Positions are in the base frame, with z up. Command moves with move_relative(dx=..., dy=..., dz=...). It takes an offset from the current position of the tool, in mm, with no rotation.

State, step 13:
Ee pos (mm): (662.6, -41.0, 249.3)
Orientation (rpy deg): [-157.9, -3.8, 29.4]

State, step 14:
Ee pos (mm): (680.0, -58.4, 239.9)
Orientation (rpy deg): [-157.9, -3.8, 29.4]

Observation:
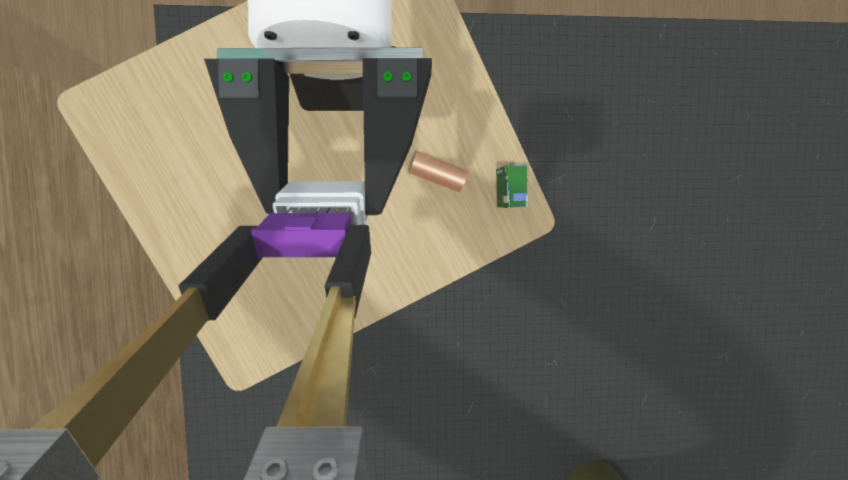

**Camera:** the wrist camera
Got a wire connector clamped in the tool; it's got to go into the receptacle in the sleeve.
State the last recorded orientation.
[-157.9, -3.8, 29.4]
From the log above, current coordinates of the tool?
(680.0, -58.4, 239.9)
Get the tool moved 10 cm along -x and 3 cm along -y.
move_relative(dx=-100.0, dy=-30.0, dz=0.0)
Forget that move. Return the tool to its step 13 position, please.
move_relative(dx=-17.4, dy=17.4, dz=9.4)
